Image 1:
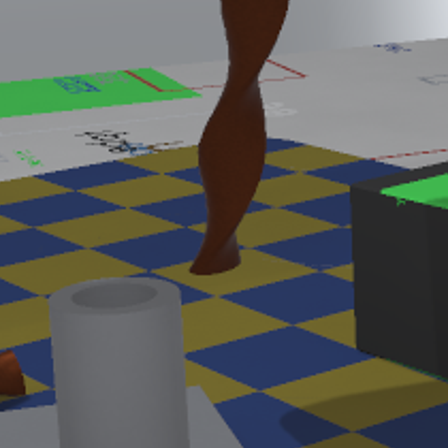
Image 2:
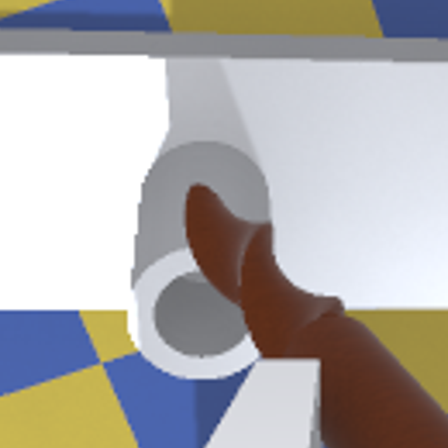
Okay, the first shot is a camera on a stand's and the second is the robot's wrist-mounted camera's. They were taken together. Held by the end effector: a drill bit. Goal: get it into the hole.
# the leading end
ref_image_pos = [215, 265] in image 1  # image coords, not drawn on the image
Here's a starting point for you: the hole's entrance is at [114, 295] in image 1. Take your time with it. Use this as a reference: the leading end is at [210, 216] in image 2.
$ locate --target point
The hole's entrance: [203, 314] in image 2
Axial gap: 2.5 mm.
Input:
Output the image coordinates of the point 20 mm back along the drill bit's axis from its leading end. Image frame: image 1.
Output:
[235, 126]

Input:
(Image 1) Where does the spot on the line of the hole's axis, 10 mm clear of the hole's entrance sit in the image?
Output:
[109, 220]

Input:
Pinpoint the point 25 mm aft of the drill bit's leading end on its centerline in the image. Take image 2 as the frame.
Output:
[277, 297]

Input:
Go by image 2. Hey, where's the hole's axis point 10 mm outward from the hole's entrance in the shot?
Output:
[203, 360]

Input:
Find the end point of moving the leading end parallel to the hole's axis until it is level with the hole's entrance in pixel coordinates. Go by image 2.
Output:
[210, 206]

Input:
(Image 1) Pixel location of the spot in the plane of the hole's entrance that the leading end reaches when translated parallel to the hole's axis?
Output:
[216, 284]

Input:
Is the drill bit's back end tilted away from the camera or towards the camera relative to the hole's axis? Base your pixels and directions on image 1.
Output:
towards

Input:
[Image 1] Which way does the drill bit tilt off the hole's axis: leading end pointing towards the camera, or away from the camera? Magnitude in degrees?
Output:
13° away

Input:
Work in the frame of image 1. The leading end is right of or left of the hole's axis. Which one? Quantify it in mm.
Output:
13.3 mm right

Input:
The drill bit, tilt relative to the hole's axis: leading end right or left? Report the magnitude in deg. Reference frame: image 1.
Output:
10° left

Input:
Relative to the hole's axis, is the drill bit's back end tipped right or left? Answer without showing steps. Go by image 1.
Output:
right

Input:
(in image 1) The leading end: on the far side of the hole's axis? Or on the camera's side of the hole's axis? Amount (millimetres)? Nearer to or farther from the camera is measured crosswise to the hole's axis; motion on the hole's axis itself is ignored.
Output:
1.9 mm to the far side

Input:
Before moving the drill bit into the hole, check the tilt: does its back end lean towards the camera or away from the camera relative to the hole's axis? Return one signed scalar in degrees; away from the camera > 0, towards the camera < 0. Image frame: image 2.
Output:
-7

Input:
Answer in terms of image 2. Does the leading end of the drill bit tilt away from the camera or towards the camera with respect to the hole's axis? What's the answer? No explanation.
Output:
away
